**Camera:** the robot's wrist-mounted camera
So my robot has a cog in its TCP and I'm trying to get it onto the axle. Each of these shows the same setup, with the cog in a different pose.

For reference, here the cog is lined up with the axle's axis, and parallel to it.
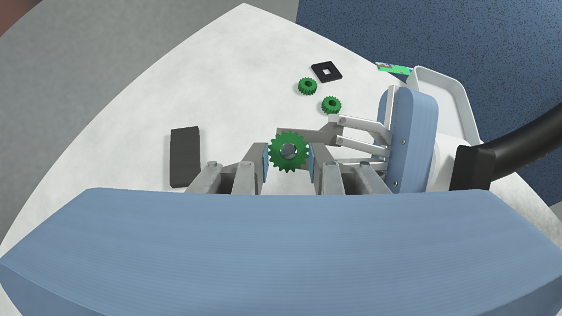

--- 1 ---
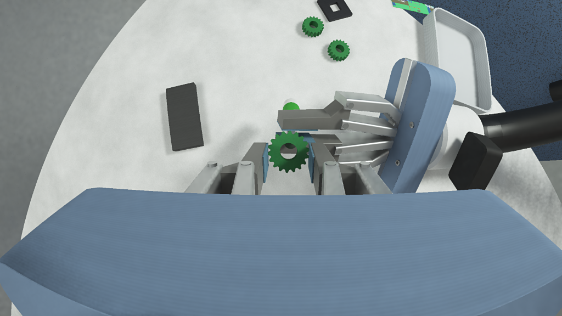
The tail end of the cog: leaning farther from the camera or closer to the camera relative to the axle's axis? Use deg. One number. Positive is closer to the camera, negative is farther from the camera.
+24
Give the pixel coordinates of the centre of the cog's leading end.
(288, 150)
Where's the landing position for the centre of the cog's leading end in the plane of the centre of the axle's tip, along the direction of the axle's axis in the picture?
(288, 146)
